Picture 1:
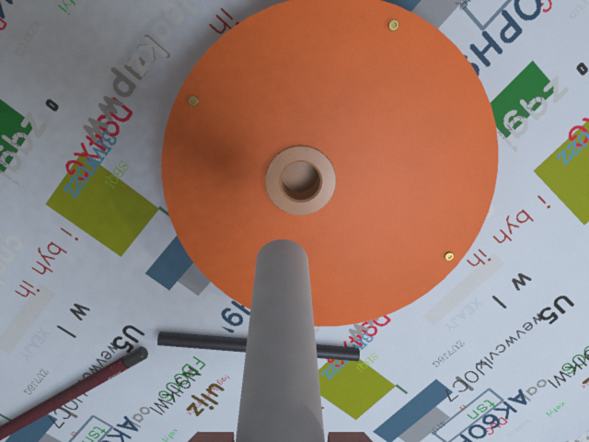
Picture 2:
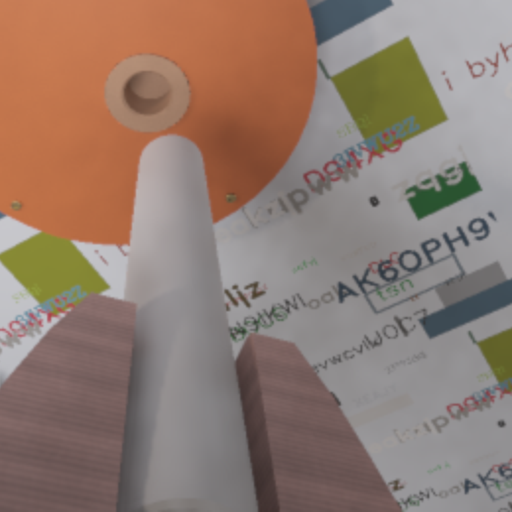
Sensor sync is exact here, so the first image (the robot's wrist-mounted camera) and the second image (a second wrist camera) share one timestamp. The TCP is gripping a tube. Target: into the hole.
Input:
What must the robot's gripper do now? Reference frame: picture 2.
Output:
Tilt the tube's rear end 8° further from the camera, pivoting on its tip. Shift the tube 10 mm to the left and 10 mm further from the camera. Then push it straight in.
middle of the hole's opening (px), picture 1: [300, 181]
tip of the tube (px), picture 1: [282, 261]
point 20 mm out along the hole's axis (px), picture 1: [302, 192]
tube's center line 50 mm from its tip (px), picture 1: [281, 376]
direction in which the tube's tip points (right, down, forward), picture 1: [-0.03, -0.47, 0.88]
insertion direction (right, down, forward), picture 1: [-0.02, -0.35, 0.94]
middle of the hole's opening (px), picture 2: [147, 95]
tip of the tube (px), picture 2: [171, 164]
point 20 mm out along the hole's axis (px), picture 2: [143, 118]
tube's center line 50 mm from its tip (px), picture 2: [173, 278]
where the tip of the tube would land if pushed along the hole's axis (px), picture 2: [175, 74]
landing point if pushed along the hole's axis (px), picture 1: [283, 205]
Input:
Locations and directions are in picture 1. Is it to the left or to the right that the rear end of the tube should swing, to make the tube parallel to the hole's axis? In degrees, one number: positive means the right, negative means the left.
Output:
0
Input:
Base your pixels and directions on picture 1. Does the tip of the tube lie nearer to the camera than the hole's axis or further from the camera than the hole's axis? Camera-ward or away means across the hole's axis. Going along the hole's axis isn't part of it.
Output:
further
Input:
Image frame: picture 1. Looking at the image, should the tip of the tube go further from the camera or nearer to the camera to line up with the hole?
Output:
nearer
